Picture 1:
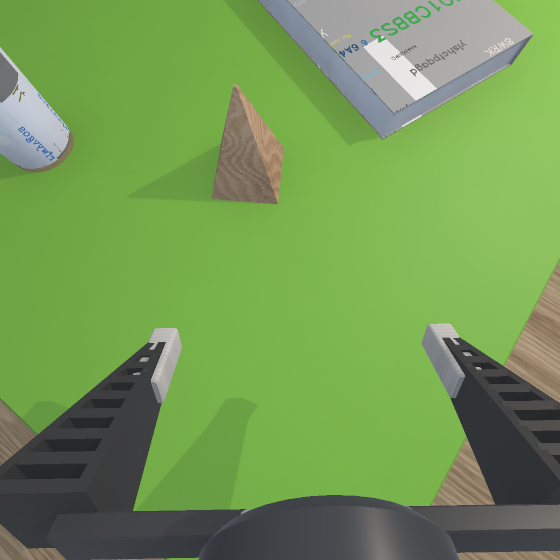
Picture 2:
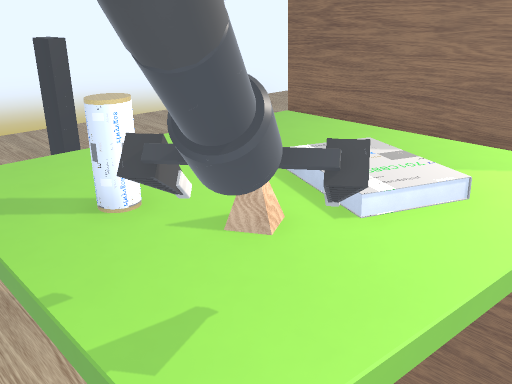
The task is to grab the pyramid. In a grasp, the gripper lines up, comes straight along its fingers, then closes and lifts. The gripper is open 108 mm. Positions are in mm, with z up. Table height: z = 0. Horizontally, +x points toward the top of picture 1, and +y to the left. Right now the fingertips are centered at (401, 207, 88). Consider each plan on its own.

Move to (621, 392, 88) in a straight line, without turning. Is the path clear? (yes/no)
no

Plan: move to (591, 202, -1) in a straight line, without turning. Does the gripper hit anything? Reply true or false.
true

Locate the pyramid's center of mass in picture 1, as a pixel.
(245, 155)

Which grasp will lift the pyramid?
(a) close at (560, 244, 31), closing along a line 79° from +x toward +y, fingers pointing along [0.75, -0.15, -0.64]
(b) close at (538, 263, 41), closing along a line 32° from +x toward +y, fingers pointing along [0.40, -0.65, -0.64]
(a)

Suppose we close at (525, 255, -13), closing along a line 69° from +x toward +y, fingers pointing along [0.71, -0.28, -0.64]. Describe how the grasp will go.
A finger hits the table on the way in.
